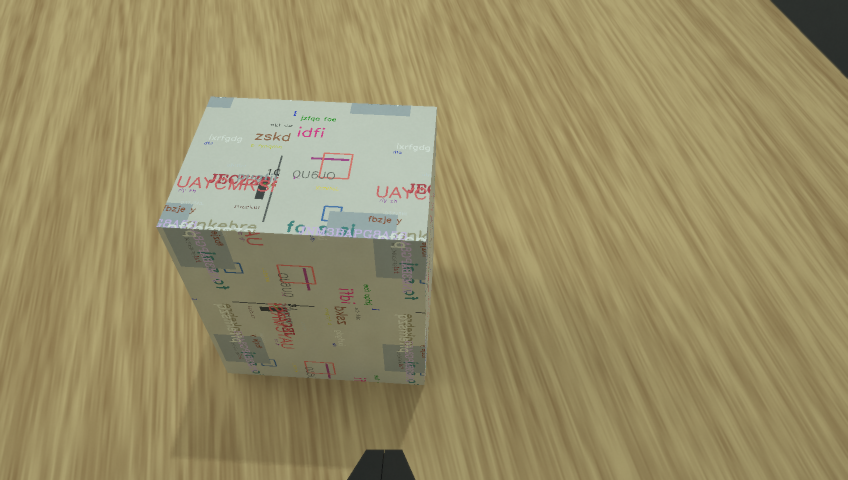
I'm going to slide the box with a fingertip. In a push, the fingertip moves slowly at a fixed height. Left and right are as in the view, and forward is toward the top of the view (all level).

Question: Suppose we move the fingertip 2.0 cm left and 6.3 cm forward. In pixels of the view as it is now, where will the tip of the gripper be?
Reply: (324, 254)

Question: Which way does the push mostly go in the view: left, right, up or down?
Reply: up

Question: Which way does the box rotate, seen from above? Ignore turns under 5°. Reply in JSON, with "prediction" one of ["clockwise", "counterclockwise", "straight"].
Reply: {"prediction": "straight"}

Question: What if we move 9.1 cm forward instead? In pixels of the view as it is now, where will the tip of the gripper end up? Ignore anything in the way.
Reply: (395, 184)

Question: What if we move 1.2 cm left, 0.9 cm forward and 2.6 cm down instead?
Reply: (343, 472)

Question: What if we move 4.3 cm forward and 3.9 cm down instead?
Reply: (395, 380)
